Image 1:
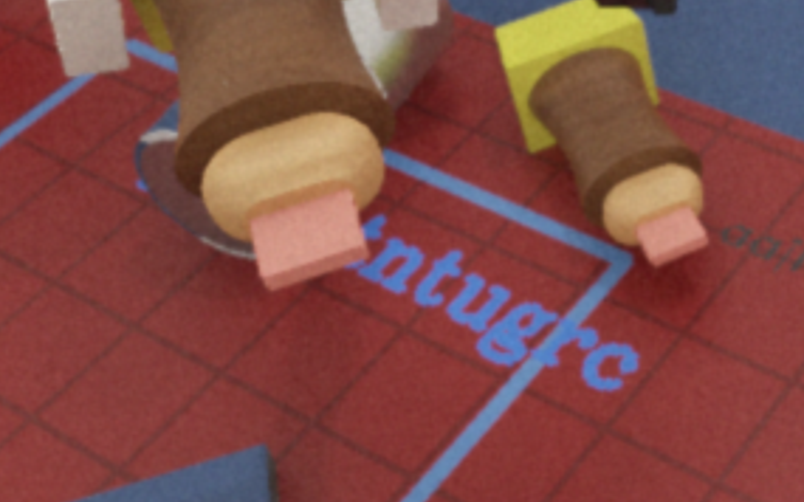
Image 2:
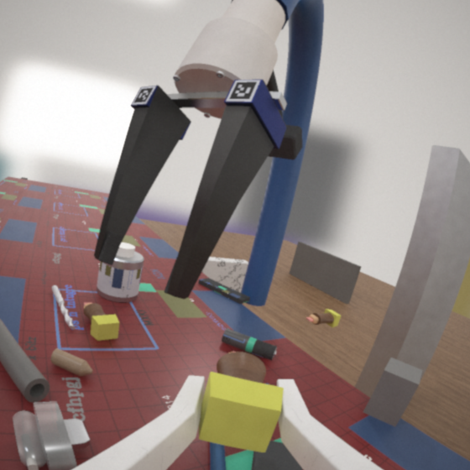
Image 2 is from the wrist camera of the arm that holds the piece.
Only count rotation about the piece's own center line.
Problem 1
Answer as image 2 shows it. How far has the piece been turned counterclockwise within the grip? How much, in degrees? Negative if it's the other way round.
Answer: -12.4
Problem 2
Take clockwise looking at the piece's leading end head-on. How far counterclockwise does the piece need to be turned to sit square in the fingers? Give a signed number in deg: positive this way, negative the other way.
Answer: -12.4
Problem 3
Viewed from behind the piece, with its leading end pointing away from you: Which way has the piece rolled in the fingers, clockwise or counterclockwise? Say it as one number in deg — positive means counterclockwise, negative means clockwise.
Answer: -12.4
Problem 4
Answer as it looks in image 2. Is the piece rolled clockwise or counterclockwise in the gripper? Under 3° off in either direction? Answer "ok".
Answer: Clockwise
